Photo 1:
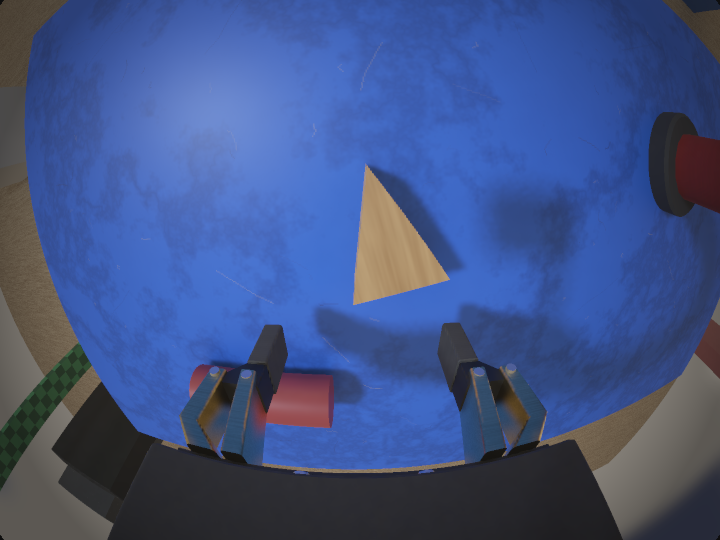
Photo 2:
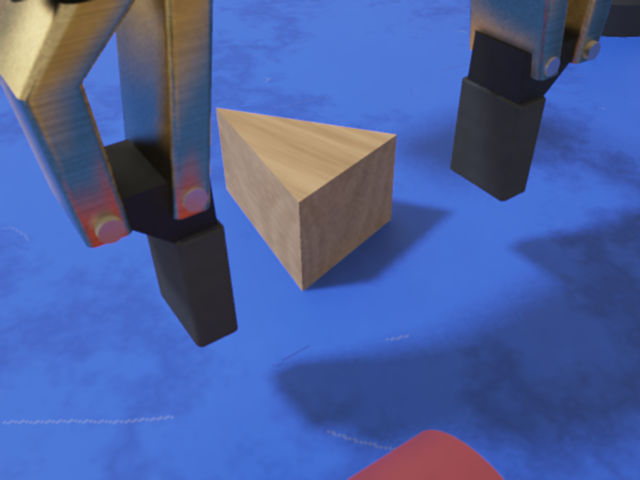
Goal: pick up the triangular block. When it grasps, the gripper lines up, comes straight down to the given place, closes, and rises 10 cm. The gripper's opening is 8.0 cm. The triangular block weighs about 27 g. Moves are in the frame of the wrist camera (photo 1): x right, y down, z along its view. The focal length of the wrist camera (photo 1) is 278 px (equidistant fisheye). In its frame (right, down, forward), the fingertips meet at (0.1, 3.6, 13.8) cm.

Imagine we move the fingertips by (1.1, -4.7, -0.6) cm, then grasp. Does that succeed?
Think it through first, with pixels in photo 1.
Open fingertips: (302, 248) and (465, 247)
Their height above the table: 2.0 cm
Way in: clear.
The fingers overlap it by 1.3 cm from their tips.
Width at the pads: 3.8 cm
Once gripped, the pads press on it about 20° from head-on.
Weight: about 27 g
Center of mass: (388, 242), 0.3 cm horizontally from the middle of where it's gripped
The pads can hold that.
Answer: Yes

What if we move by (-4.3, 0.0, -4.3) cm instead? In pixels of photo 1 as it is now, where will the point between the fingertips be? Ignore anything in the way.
(250, 366)

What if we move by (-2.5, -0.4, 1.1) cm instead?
(317, 329)

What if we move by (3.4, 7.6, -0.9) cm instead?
(422, 466)

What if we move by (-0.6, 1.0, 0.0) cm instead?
(350, 360)

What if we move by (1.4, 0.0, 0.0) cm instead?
(389, 341)

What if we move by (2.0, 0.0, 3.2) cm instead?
(394, 328)
